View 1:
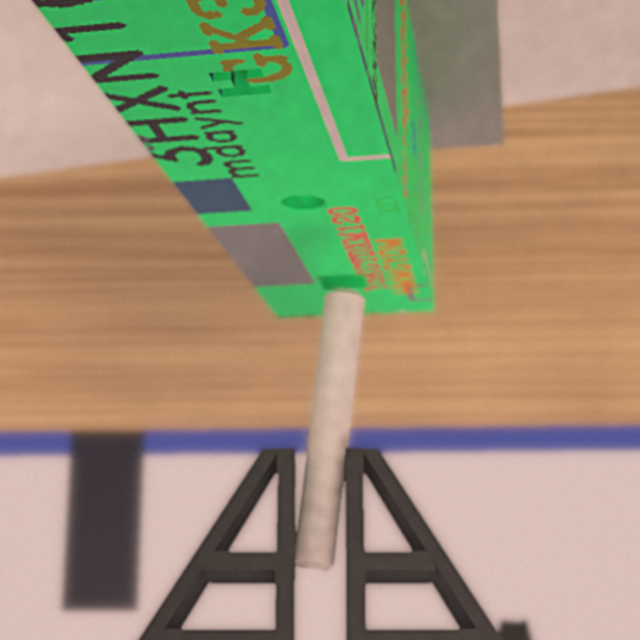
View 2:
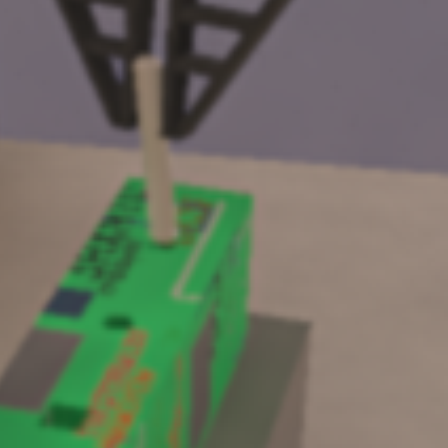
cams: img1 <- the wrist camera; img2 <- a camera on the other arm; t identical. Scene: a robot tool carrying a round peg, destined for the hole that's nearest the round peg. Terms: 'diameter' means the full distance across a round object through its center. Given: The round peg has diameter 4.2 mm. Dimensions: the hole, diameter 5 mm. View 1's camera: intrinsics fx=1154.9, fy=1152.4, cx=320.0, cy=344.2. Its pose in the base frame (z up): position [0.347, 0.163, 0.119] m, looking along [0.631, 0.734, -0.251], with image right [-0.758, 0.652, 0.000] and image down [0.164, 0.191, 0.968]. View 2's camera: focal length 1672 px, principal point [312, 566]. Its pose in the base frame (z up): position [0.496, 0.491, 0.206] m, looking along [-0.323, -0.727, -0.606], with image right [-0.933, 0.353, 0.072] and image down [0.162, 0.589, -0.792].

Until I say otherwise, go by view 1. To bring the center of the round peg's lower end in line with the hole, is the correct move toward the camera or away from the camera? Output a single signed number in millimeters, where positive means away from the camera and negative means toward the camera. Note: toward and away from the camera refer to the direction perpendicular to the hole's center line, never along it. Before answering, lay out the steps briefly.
View 1: leading end at [345, 292], hole at [303, 204]
View 2: leading end at [164, 239], hole at [118, 322]
Let g be the gap along the axis, d the offset away from view 1's camera, and s the offset to the right in view 1
s ≈ 4.7 mm
In view 1 it looks 9.3 mm out along the axis: 0.93 g + 0.37 d - 0.01 s = 9.3
In view 2 it looks 13.5 mm out along the axis: 0.87 g - 0.44 d - 0.21 s = 13.5
Solving: g = 13.0 mm, d = -7.3 mm
Answer: 7.3
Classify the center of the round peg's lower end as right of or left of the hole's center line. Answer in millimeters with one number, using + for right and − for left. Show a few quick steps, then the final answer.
Leading end at [345, 292], hole at [303, 204]
Gap along the axis ≈ 12.9 mm
Pushed straight in, it lands at [345, 179]
Its miss has a component of 41.8 px right
Scale that way ≈ 8.89 px/mm
Offset = 41.8 / 8.89 = 4.7 mm
Answer: 4.7
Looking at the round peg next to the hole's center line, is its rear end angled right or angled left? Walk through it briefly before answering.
Leading end at [345, 292]
20 mm back along its center line: [323, 477]
If it were straight, that would be at [346, 479]
The difference has a component of 22.9 px left
At about 9.78 px/mm, that's 22.9 / 9.78 = 2.3 mm
Its rear end leans asin(2.3 / 20) = 7° that way, so its leading end points right
Answer: Left
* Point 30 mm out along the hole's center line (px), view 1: [302, 461]
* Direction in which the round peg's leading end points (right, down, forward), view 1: [0.12, -0.96, 0.25]
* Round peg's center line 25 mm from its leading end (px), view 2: [149, 87]
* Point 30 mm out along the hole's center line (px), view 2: [119, 150]
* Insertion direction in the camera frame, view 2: [-0.07, 0.79, 0.61]
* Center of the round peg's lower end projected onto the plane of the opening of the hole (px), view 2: [162, 309]
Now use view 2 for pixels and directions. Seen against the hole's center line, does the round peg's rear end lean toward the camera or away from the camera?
Away
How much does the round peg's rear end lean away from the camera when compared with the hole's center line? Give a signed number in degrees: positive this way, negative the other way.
3
